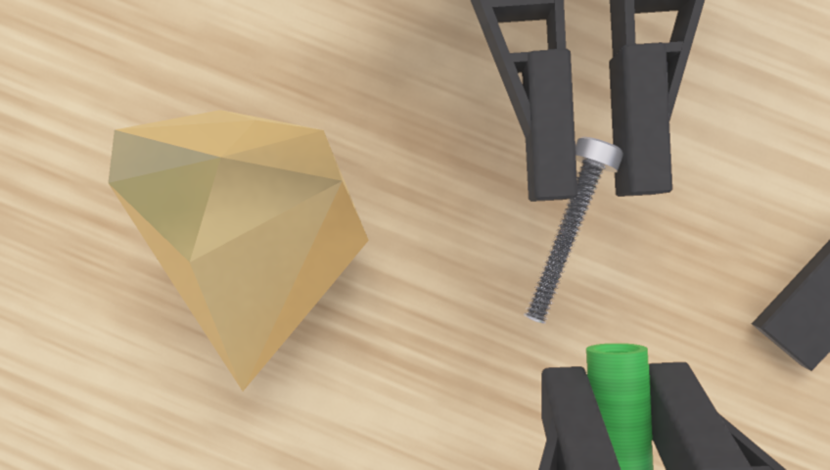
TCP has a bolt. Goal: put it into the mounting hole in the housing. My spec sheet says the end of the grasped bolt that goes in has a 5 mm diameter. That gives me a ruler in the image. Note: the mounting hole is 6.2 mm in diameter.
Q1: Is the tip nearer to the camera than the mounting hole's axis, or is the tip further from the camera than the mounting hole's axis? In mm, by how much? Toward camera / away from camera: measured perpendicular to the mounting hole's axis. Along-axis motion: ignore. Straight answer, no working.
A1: 7 mm further
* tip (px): x=534, y=319
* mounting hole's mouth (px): x=616, y=348
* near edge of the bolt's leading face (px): x=534, y=320
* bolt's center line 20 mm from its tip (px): x=569, y=227
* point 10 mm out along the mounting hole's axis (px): x=613, y=295
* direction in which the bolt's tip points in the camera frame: [-0.35, 0.94, 0.03]
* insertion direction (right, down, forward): [0.05, 1.00, 0.01]
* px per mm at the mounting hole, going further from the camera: 1.1
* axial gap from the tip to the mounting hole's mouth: 5 mm
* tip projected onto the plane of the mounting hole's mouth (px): x=535, y=342
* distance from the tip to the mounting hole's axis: 17 mm
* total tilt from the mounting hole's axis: 24 deg
